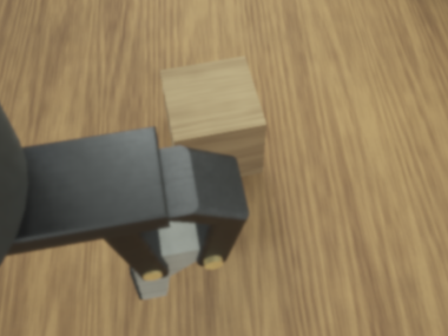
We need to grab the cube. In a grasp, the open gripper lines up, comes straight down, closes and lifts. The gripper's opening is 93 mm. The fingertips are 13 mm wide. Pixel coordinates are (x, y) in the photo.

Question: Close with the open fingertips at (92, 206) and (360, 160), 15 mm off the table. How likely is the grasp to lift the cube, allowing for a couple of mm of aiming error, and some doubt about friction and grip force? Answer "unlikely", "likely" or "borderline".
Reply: unlikely
